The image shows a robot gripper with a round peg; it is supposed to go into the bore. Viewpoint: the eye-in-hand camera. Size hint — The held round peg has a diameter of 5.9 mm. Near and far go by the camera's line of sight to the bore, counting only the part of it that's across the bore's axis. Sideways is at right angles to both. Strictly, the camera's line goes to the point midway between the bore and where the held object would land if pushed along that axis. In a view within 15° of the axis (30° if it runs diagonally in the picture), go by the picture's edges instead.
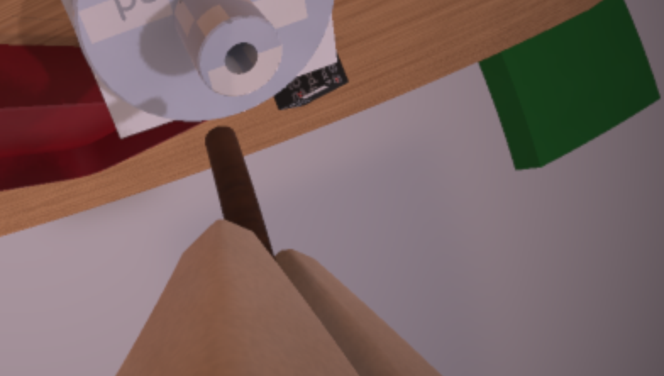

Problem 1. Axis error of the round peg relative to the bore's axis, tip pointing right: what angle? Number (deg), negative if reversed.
+4
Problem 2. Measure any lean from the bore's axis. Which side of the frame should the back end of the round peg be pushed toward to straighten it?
Right
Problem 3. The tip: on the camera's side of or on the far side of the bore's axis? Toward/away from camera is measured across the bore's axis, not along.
far side
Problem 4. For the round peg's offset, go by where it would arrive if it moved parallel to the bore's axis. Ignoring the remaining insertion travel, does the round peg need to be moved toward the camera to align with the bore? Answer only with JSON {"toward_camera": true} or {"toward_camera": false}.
{"toward_camera": true}
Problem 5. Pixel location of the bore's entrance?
(241, 58)
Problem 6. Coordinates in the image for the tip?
(220, 139)
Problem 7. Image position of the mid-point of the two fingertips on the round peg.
(252, 255)
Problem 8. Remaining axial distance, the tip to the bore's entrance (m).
0.003 m
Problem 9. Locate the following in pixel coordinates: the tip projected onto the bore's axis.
(246, 66)
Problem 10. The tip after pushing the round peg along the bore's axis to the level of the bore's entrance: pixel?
(216, 130)
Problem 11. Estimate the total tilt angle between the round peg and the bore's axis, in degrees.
5
